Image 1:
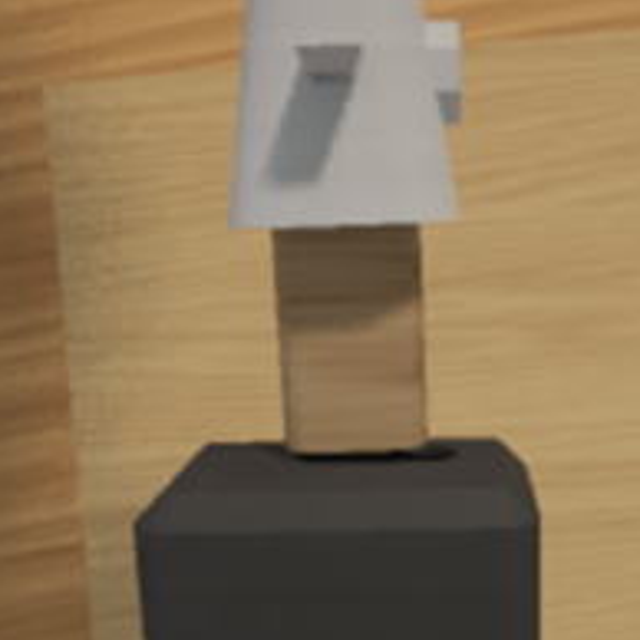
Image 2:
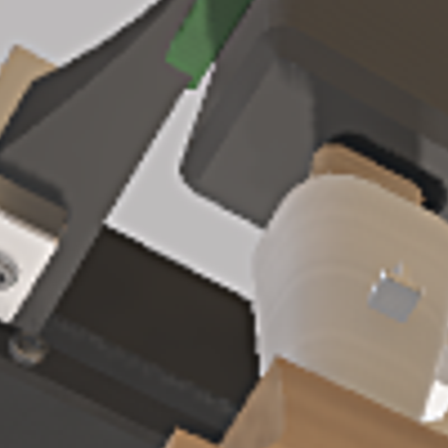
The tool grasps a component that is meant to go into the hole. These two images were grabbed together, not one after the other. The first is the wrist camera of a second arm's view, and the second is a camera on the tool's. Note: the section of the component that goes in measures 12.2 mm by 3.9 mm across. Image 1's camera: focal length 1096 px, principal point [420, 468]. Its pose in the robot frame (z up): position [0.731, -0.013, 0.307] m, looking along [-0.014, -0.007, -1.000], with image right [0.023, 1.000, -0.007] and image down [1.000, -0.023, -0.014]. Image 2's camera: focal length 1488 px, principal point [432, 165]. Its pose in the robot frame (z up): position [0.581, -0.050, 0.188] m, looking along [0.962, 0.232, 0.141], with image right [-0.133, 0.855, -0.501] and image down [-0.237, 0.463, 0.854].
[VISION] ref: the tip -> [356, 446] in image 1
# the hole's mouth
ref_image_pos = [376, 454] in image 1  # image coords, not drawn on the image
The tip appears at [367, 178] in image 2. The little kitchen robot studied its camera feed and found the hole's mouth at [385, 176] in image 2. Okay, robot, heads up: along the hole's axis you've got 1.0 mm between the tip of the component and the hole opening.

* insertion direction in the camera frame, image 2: [0.01, -0.46, 0.89]
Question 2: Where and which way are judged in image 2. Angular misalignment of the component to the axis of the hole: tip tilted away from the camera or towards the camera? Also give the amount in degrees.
away, 2°
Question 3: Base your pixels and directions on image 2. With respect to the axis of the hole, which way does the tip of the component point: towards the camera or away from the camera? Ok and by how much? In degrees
away, 2°
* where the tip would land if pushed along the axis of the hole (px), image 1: [357, 457]
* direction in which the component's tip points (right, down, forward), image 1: [0.04, 0.97, 0.23]
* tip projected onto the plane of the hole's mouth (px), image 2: [368, 174]
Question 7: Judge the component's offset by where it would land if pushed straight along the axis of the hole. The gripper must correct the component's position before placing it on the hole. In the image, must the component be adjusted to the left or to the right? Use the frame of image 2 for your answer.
To the right
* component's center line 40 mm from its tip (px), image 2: [345, 404]
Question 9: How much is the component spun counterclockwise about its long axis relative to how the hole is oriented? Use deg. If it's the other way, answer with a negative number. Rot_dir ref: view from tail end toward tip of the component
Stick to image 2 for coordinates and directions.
+3
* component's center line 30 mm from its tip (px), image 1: [337, 74]
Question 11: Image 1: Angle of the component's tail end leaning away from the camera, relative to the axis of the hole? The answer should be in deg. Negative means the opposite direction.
+1
